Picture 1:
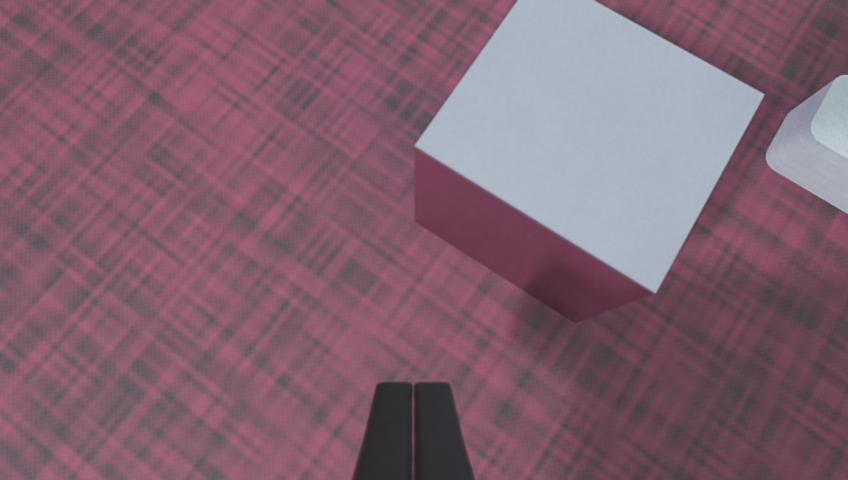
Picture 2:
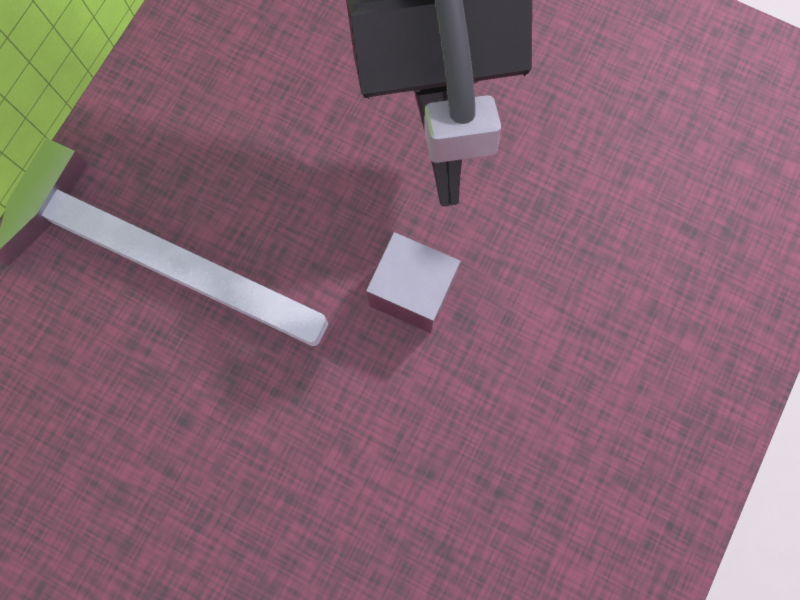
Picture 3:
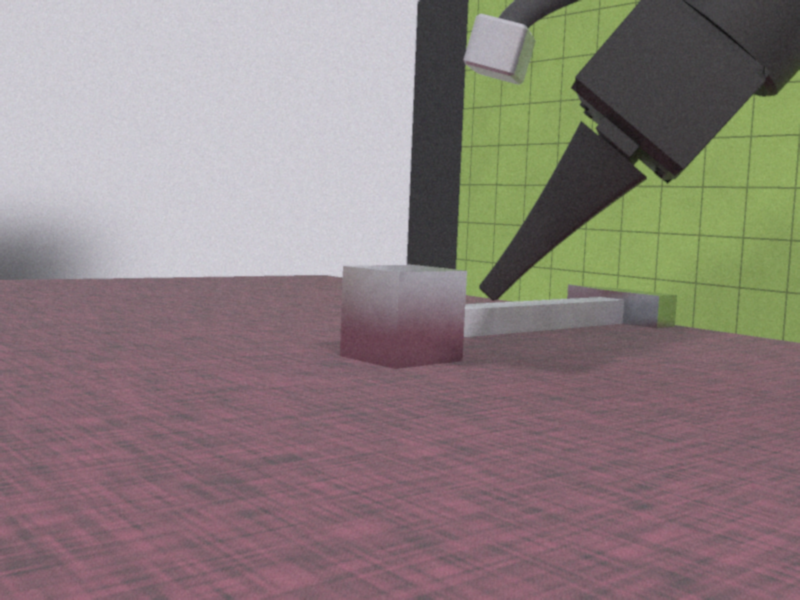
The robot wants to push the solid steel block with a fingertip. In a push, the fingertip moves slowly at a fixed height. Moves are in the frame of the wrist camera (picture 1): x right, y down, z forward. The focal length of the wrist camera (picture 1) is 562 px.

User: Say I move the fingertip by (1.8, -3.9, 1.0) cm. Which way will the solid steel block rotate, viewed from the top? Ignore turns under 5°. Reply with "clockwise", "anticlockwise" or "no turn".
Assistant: clockwise
